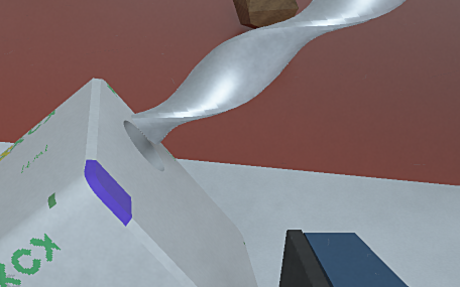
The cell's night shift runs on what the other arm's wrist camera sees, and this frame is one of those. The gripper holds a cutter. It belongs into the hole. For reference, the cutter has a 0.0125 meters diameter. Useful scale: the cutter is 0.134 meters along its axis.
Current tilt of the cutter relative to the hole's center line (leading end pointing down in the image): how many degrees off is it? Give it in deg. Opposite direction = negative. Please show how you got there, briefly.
Leading end at (145, 130)
30 mm back along its center line: (273, 47)
If it were straight, that would be at (265, 36)
The difference has a component of 13.6 px down in the image
At about 5.15 px/mm, that's 13.6 / 5.15 = 2.6 mm
Its back end leans asin(2.6 / 30) = 5° that way, so its leading end points up in the image
Answer: -5
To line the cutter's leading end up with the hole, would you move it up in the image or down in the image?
Down
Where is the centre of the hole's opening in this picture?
(144, 145)
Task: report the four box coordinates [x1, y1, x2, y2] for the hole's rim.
[123, 120, 164, 171]
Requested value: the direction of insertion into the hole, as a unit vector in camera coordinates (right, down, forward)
[-0.75, 0.59, 0.30]
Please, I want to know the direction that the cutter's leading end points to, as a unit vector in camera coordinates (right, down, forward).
[-0.80, 0.53, 0.27]
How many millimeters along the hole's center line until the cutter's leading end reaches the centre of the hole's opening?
2.9 mm
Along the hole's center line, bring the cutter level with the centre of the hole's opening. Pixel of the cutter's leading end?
(134, 138)
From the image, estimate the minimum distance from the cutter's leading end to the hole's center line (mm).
3.8 mm
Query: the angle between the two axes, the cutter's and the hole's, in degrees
5°
